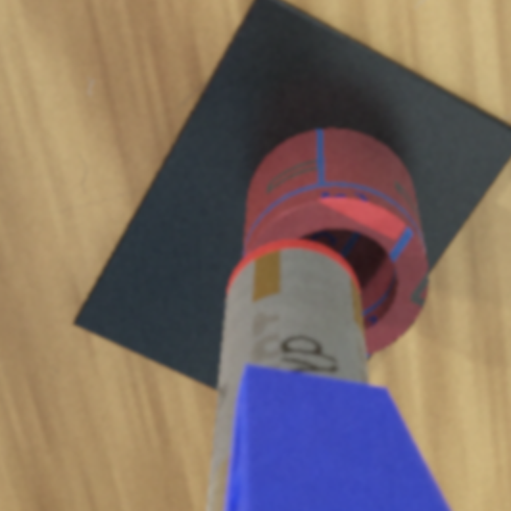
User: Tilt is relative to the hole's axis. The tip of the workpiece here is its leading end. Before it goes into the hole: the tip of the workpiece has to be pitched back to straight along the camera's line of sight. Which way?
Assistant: Toward the lens
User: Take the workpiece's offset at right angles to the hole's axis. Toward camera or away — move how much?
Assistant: 5 mm away from the camera.
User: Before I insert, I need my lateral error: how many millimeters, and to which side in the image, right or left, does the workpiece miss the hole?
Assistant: 6 mm, left
